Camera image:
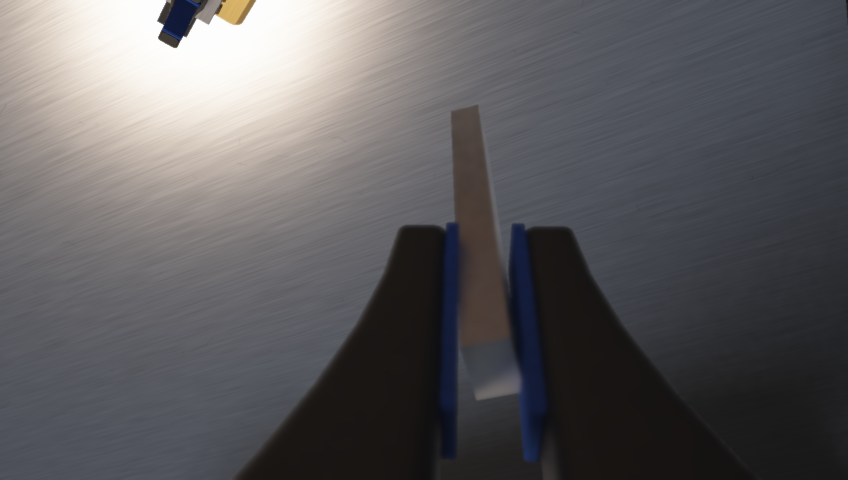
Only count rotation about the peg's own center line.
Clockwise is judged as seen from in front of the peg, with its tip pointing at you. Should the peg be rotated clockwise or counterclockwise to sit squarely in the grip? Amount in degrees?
Counterclockwise, 14 degrees
